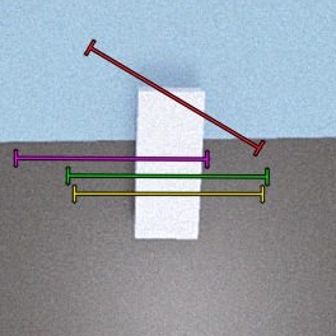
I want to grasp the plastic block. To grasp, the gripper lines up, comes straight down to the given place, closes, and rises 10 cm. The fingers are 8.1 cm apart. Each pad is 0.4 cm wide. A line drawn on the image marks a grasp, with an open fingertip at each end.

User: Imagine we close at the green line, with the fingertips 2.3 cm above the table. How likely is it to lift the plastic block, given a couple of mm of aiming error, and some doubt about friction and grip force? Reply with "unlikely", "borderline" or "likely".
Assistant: unlikely
